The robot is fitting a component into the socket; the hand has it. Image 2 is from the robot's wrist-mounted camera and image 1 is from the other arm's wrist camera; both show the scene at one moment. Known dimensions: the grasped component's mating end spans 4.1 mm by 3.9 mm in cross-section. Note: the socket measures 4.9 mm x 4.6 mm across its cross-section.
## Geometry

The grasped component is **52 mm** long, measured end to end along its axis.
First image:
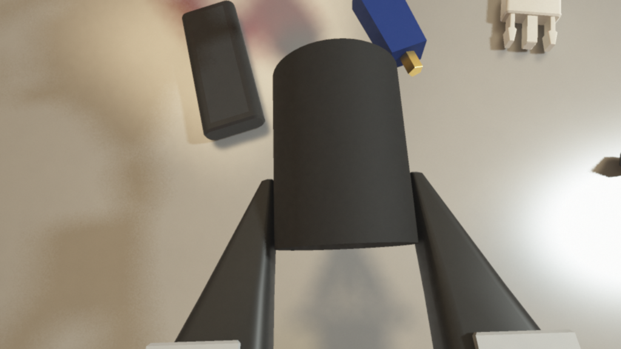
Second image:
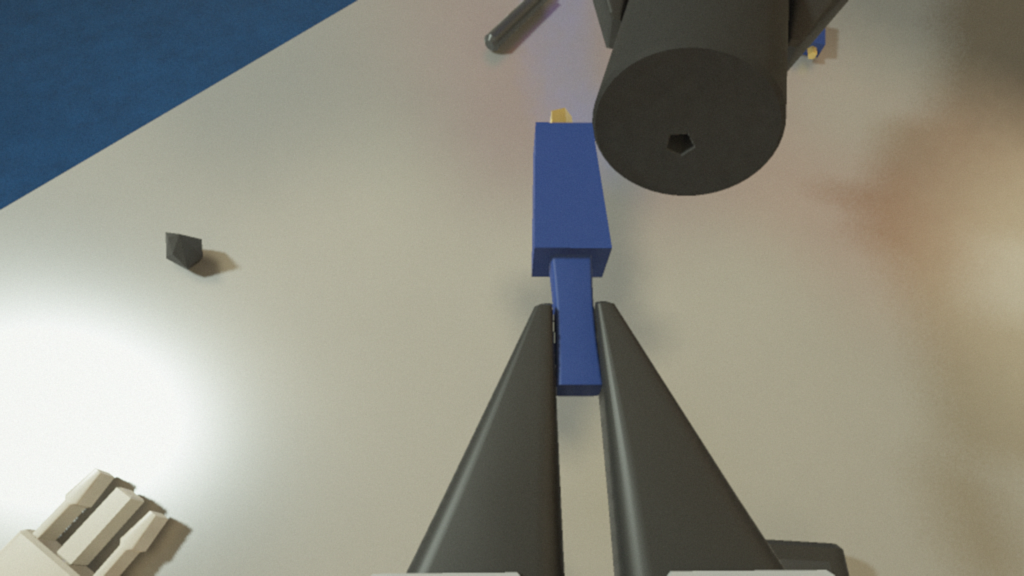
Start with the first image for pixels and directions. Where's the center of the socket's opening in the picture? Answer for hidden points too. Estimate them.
[332, 82]

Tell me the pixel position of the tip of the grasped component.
[415, 71]

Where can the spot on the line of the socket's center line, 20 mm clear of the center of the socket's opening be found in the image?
[329, 22]

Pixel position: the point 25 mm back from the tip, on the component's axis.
[379, 6]

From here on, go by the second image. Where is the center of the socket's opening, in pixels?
[679, 144]

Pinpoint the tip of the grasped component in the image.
[560, 115]

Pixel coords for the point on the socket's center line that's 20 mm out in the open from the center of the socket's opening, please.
[665, 224]

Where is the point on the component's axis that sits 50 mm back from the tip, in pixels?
[577, 373]

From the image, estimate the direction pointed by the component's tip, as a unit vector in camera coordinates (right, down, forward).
[-0.01, -0.88, 0.47]

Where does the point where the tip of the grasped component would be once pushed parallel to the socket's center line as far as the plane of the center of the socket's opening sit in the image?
[561, 113]

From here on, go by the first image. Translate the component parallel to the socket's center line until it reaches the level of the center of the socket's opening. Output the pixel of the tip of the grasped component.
[416, 73]

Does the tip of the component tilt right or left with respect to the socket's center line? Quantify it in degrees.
Right, 17.6°

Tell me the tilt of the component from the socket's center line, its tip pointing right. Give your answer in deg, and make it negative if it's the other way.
17.6

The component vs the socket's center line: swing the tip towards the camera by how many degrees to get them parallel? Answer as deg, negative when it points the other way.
-2.5

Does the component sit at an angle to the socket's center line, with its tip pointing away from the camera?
No
